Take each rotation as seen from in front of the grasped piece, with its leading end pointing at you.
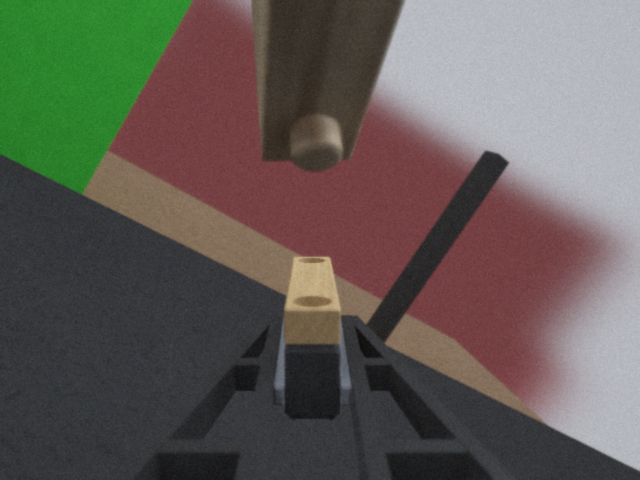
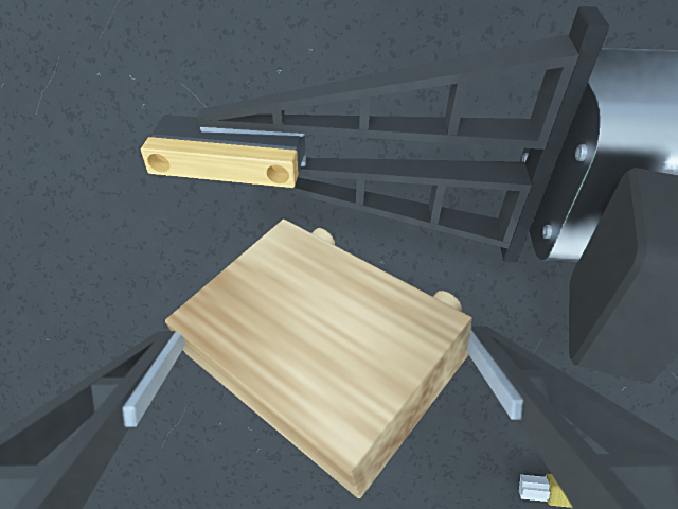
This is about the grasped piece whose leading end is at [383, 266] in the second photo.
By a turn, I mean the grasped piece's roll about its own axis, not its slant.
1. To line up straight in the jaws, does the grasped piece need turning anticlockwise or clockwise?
anticlockwise
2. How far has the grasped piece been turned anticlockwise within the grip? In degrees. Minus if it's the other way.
-12
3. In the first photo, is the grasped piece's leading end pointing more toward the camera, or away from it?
toward
